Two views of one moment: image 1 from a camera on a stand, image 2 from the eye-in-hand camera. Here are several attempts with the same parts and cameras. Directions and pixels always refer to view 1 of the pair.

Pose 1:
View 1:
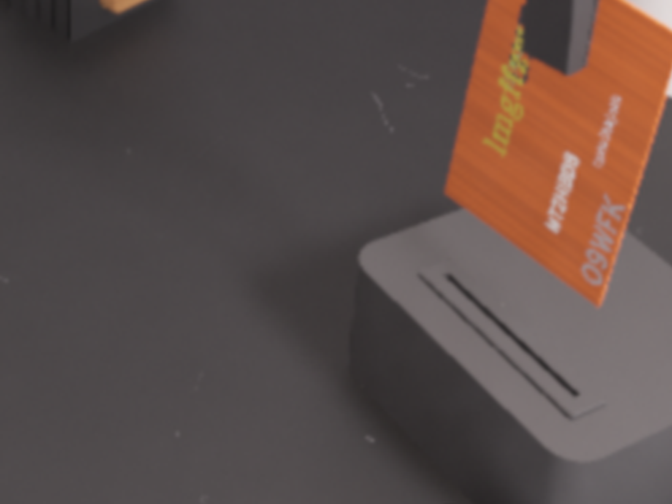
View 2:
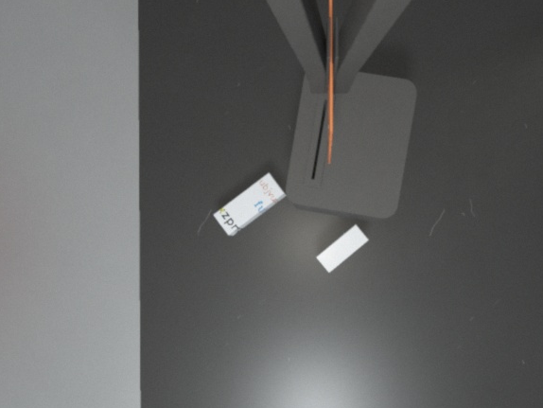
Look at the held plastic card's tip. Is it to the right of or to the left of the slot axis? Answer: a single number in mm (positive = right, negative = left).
-1.1
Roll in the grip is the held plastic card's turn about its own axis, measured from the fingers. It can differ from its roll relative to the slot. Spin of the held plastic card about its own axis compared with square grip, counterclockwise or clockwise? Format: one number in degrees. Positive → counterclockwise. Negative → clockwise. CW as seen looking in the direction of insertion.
0
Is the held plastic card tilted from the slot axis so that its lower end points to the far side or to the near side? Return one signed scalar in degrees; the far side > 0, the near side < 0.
+3
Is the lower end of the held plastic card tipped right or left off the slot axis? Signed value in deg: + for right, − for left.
-4
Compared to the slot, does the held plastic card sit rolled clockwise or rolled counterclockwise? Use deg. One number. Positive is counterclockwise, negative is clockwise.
+10
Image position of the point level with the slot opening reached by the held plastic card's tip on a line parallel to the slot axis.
(508, 312)

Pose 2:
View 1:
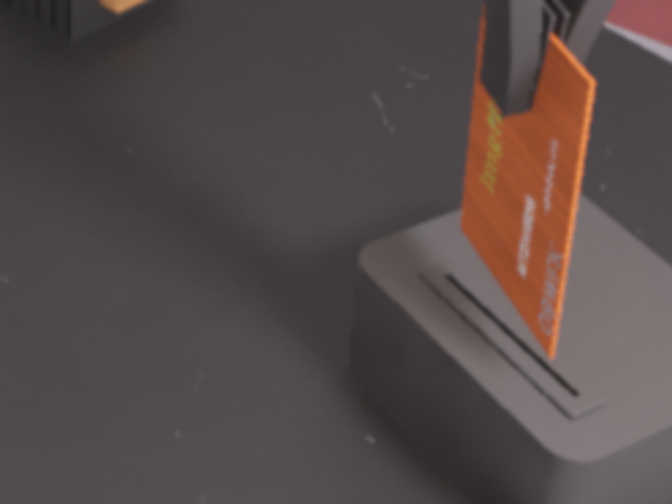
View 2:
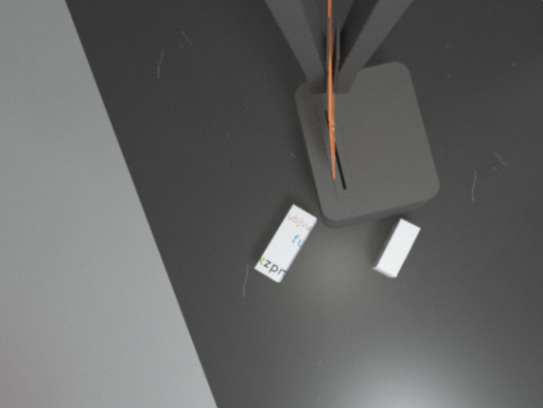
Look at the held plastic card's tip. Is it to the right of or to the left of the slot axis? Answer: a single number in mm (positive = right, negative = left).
-3.0
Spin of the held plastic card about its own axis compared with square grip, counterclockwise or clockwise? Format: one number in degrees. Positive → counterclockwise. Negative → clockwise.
0
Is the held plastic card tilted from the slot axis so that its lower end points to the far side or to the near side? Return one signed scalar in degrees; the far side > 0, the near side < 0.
+2
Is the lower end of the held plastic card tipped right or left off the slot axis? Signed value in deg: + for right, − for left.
+2
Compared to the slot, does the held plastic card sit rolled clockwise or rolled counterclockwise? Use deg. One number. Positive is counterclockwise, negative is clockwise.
-13
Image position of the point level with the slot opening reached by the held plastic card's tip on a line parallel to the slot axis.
(498, 324)

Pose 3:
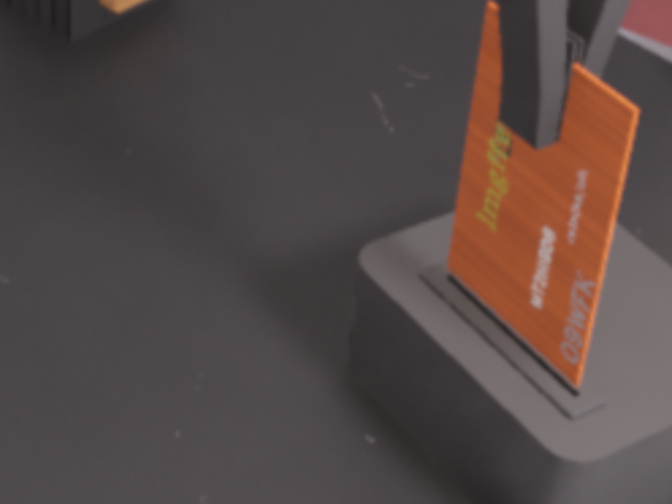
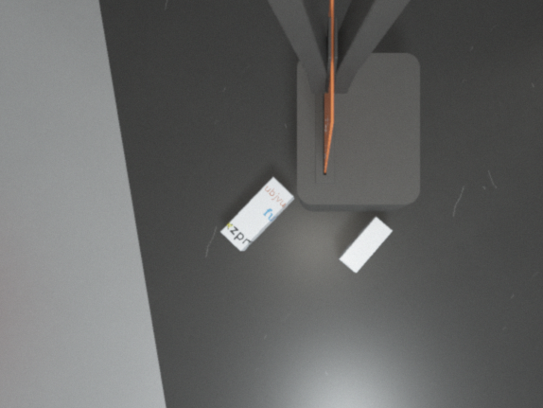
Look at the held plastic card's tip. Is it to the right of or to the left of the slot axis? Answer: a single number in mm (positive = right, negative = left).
0.0
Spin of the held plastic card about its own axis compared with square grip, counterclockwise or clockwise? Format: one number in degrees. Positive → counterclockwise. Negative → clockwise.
0
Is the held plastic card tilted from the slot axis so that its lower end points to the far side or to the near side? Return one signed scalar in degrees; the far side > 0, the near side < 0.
0
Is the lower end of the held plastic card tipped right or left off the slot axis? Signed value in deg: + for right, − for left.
0
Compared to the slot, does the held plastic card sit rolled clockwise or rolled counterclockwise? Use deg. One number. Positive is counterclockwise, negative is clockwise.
0
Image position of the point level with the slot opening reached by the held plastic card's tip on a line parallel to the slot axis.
(508, 332)

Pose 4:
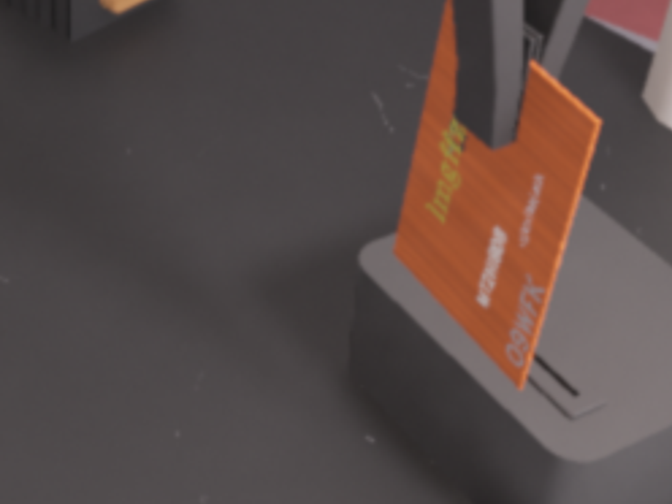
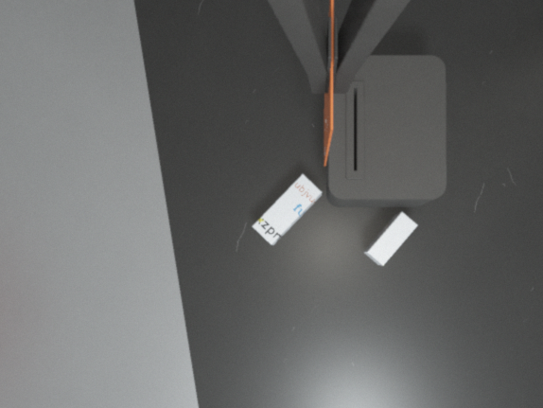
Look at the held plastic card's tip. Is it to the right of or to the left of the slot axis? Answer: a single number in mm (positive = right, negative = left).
-14.3
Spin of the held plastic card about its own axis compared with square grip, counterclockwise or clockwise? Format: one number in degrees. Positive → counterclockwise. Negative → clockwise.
0
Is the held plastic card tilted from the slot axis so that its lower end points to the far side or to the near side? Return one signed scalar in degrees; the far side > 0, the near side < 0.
+4
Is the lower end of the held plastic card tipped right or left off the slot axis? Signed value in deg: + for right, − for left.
-4
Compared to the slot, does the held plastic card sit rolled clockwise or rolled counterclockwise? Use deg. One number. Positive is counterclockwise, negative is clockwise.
0
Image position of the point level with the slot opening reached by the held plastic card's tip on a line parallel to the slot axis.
(448, 358)
